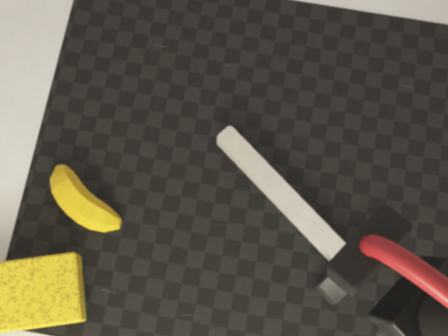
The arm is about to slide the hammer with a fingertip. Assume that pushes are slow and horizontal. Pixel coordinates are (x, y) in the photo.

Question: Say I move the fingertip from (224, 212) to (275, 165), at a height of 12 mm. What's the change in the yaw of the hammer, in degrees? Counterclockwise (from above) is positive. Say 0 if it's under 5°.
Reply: -16
